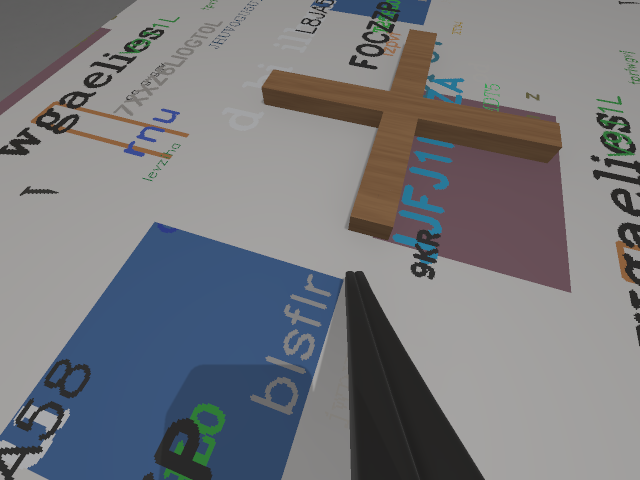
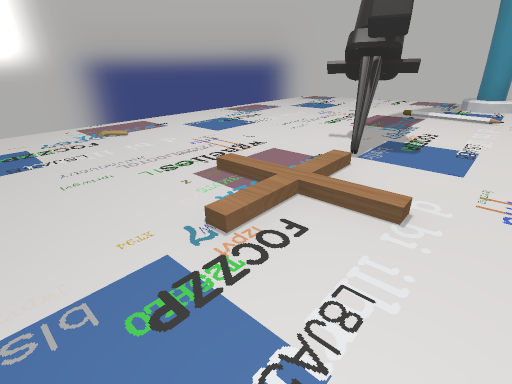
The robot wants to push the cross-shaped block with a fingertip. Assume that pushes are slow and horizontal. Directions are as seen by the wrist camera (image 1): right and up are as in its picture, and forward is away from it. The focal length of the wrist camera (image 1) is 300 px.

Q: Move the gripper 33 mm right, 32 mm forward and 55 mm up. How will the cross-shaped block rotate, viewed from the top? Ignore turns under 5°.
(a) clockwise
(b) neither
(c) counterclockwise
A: c

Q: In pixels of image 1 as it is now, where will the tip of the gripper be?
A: (412, 161)

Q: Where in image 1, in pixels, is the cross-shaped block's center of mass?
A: (401, 113)
